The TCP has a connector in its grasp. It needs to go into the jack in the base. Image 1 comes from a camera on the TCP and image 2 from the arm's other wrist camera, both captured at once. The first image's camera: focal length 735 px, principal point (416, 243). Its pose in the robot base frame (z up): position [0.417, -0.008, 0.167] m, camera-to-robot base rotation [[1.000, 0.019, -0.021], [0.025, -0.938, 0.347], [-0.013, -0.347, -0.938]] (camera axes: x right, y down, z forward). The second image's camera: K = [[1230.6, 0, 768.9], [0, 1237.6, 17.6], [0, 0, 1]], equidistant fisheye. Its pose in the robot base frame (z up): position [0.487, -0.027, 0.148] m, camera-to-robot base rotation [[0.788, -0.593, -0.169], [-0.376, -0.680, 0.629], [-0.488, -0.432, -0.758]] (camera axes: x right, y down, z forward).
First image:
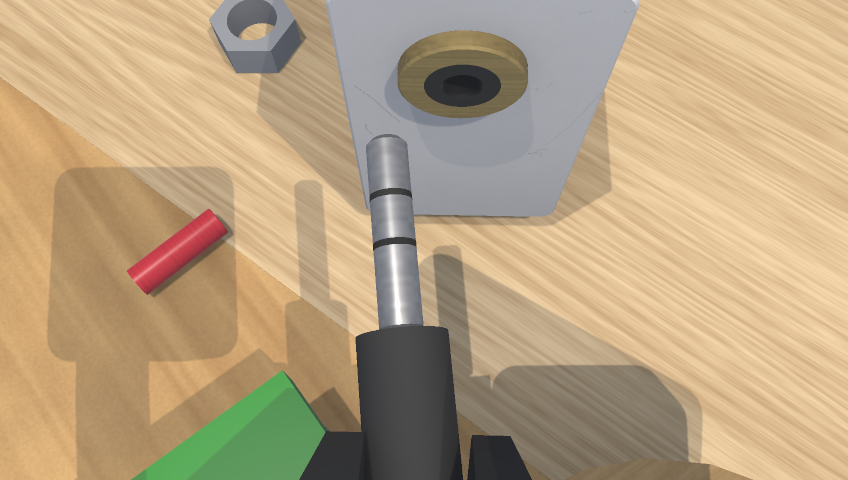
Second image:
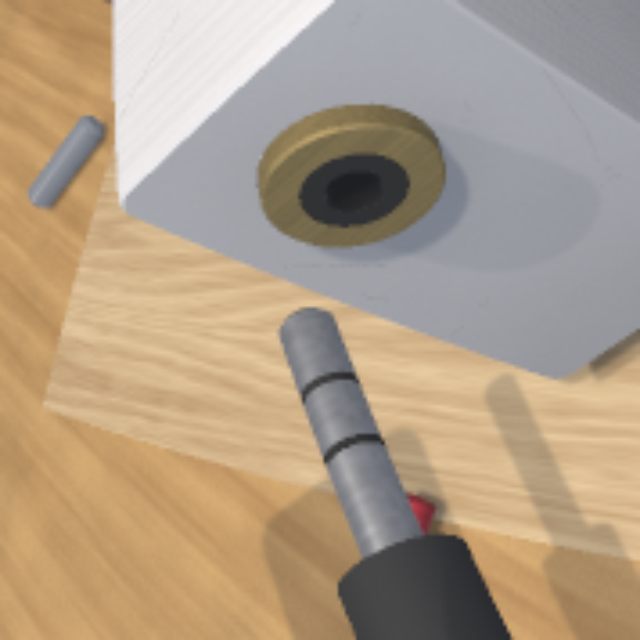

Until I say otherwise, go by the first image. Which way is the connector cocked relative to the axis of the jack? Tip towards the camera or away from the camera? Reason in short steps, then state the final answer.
If it were straight, the connector would be seen about 62° from end-on
It's seen about 66° from end-on
Its back end leans 66 - 62 = 4° away from the camera, so its tip points towards the camera
So: towards
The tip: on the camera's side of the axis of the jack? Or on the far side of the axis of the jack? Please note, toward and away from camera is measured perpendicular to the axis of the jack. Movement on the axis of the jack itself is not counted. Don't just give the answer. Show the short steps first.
The first image: tip at (386, 140), jack at (462, 86)
The second image: tip at (304, 320), jack at (354, 191)
Let g be the gap along the axis, d the offset away from the first image's camera, and s the offset to the right in the first image
s ≈ -11.6 mm
In the first image it looks 7.9 mm out along the axis: 0.84 g + 0.53 d + 0.03 s = 7.9
In the second image it looks -8.4 mm across the axis (right is positive): 0.62 d + 0.78 s = -8.4
Solving: g = 9.2 mm, d = 1.0 mm
So: far side
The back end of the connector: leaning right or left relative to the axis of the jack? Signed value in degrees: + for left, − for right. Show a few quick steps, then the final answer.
Tip at (386, 140)
30 mm back along its center line: (401, 334)
If it were straight, that would be at (377, 332)
The difference has a component of 23.9 px right
At about 7.12 px/mm, that's 23.9 / 7.12 = 3.4 mm
Its back end leans asin(3.4 / 30) = 7° that way, so its tip points left
So: -7
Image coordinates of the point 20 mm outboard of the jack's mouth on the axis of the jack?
(461, 204)
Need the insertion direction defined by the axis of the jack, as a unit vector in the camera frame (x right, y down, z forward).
[0.03, -0.94, 0.35]
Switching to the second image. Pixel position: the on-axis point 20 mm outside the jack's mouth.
(391, 352)
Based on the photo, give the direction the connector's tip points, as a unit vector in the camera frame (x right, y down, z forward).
[-0.50, -0.64, 0.58]
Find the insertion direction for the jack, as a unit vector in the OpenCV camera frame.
[-0.38, -0.68, 0.63]
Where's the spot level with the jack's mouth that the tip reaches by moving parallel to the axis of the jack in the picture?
(291, 251)
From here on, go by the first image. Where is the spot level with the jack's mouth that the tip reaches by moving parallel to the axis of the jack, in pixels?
(388, 88)
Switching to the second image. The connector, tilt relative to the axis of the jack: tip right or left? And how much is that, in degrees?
left, 8 degrees
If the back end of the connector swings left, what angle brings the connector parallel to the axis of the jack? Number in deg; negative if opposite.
8
